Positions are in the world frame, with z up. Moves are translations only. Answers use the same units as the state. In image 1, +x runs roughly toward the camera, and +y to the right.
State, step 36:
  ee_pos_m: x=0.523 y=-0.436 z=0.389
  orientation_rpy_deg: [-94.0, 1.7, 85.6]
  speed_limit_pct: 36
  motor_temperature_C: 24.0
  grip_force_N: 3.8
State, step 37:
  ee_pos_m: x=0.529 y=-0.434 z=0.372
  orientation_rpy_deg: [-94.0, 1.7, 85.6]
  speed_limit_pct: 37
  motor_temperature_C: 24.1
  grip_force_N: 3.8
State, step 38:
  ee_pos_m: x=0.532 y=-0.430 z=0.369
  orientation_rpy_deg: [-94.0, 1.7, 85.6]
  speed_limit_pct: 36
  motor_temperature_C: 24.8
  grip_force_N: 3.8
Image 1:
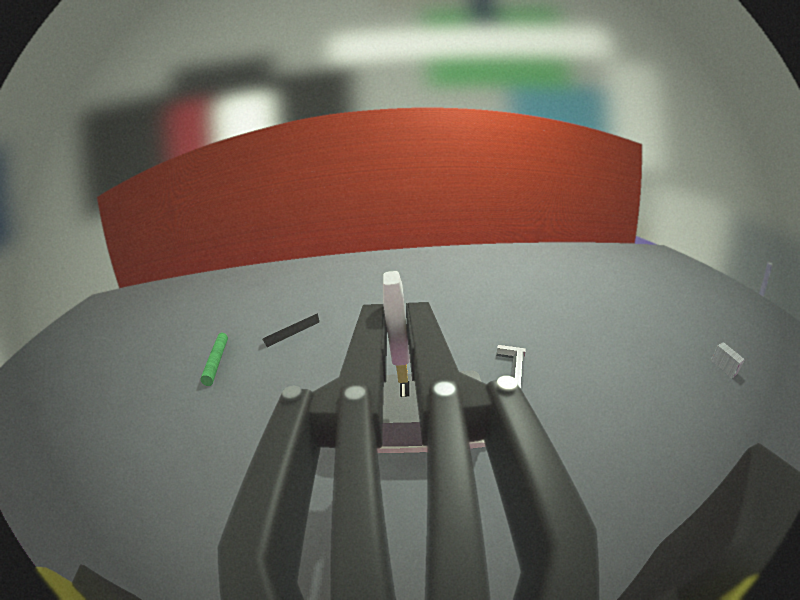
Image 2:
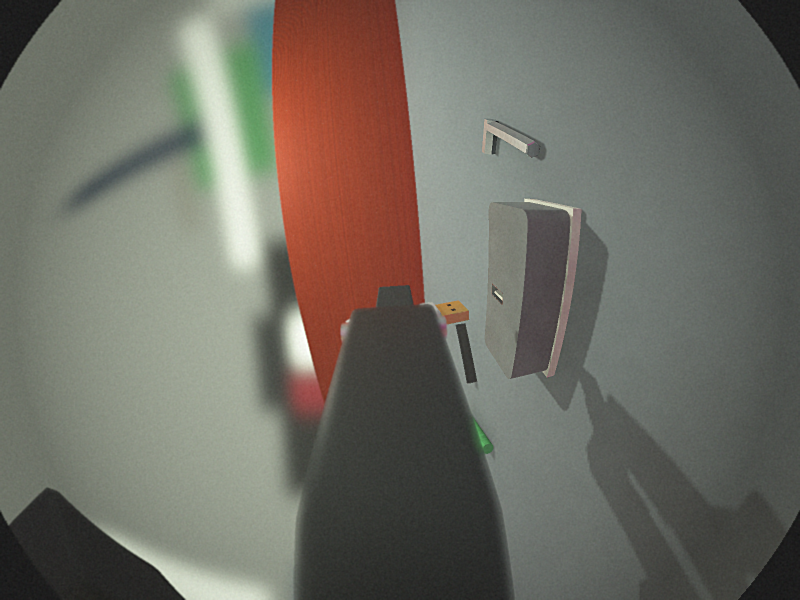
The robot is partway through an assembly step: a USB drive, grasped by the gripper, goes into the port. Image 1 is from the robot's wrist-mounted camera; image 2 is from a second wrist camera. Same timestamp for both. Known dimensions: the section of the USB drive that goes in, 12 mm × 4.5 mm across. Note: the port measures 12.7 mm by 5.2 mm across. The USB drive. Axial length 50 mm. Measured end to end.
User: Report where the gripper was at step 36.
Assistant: x=0.523 y=-0.436 z=0.389
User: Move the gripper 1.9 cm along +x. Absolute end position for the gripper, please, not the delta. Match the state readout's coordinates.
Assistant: x=0.551 y=-0.430 z=0.369
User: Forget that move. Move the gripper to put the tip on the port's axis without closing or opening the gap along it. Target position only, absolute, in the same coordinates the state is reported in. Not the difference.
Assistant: x=0.520 y=-0.429 z=0.369
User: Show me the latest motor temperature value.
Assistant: 24.8 C
